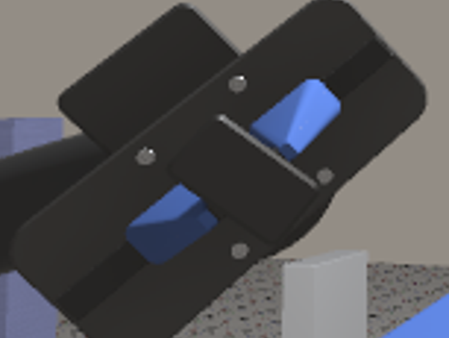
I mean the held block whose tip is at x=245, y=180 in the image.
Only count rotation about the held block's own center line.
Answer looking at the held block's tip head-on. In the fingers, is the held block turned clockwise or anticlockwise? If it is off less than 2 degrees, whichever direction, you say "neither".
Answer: Anticlockwise
